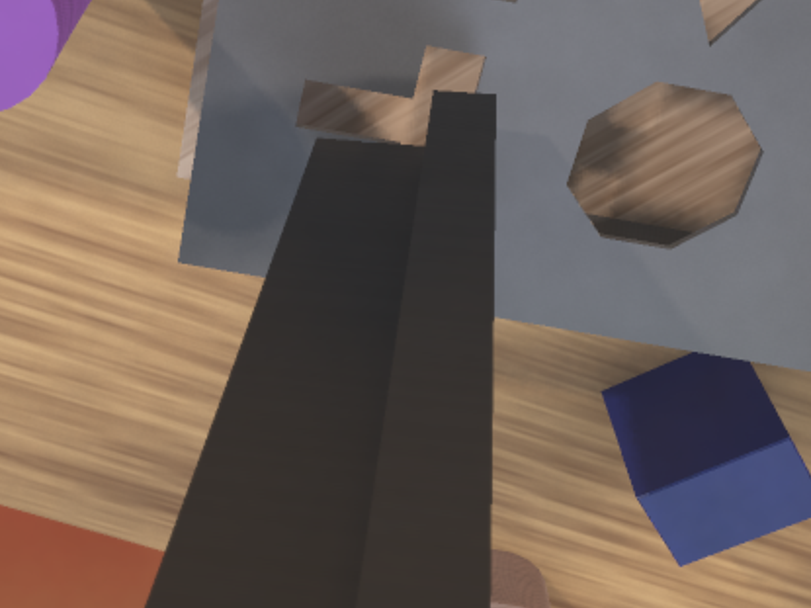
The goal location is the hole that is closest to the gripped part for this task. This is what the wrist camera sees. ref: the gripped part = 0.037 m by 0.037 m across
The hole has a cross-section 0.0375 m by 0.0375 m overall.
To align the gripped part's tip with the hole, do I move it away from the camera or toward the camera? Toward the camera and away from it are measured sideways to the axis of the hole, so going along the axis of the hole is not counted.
toward
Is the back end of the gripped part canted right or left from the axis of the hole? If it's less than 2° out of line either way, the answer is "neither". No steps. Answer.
left
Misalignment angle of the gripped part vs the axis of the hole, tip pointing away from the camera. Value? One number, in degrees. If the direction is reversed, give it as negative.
2
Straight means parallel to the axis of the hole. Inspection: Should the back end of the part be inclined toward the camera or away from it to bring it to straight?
The back end should be inclined 2° away from the camera.
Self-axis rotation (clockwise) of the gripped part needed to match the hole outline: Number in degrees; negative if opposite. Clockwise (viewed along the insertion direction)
10
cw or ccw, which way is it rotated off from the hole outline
ccw
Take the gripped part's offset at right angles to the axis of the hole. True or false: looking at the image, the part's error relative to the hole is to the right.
True
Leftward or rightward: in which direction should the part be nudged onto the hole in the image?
Leftward
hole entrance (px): (383, 118)
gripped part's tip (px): (401, 168)
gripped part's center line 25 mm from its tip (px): (391, 225)
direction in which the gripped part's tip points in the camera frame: [0.17, -0.41, 0.90]
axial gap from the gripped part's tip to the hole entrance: 12.8 mm
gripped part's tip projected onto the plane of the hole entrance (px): (398, 141)
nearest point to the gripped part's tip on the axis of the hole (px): (385, 144)
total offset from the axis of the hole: 6.8 mm
